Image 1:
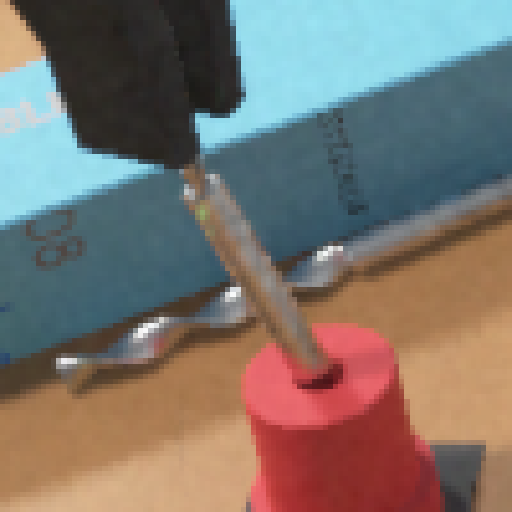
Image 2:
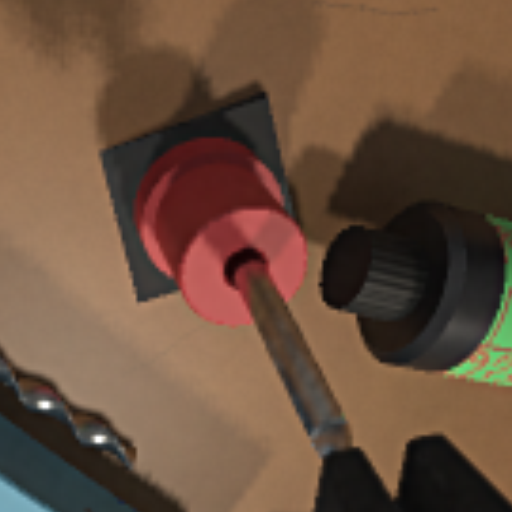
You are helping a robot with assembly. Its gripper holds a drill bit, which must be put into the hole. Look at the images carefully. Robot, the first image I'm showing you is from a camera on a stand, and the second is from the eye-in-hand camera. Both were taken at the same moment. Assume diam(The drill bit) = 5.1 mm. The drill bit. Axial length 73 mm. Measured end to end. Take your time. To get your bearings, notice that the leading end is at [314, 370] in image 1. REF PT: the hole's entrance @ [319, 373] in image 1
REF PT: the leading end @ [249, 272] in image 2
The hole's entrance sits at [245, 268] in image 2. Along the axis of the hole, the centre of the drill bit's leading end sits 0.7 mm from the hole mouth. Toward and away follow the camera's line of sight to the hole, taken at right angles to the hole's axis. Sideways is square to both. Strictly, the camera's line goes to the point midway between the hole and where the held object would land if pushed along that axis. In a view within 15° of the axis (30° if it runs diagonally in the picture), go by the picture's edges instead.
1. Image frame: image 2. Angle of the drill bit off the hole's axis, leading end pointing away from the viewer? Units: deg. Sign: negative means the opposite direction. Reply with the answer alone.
-15
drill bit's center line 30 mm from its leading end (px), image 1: [209, 200]
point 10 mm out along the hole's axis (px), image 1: [306, 315]
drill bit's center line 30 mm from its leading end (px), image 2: [323, 419]
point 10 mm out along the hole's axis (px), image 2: [264, 298]
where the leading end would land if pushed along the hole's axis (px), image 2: [248, 270]
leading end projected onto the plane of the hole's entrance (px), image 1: [315, 375]
